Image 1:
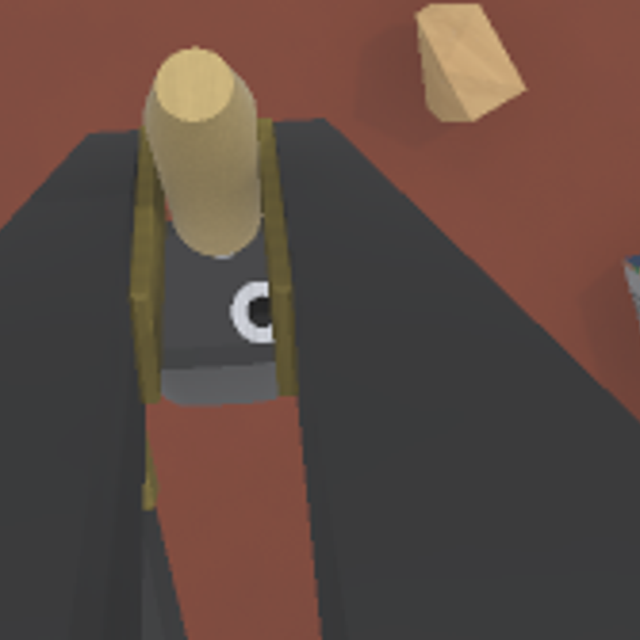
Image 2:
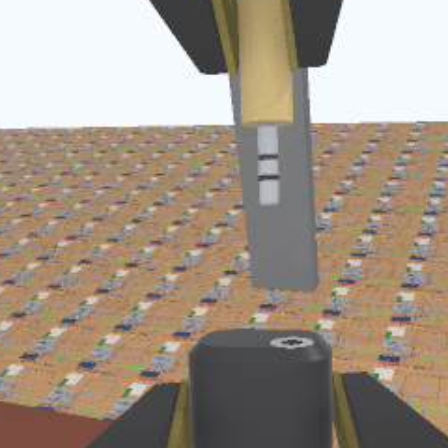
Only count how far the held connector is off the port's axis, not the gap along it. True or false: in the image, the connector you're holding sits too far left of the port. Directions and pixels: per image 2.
True

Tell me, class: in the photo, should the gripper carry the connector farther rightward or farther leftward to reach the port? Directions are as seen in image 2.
It should carry it farther rightward.

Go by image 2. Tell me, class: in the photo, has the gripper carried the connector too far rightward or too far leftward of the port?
It has carried it too far leftward.

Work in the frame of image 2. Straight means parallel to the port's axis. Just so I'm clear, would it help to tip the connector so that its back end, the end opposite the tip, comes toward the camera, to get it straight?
Yes

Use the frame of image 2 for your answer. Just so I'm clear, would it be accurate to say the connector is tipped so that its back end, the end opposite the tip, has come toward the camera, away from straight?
No

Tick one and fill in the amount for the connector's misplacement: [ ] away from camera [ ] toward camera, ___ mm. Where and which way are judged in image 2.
Away from camera, 4.2 mm

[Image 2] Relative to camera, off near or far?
Far

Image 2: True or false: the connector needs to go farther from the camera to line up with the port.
False
